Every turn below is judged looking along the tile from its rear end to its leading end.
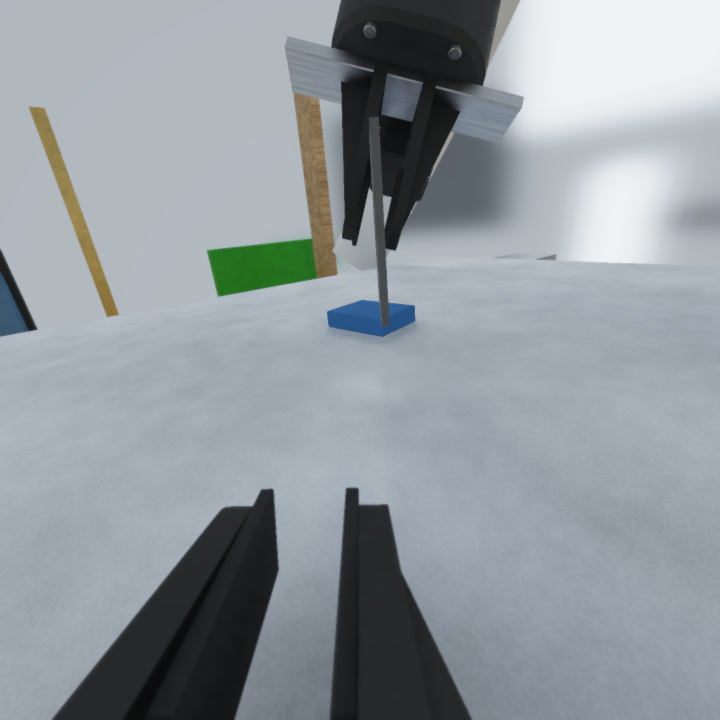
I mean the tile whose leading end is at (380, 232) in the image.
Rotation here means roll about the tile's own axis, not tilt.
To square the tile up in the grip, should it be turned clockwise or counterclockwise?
Counterclockwise
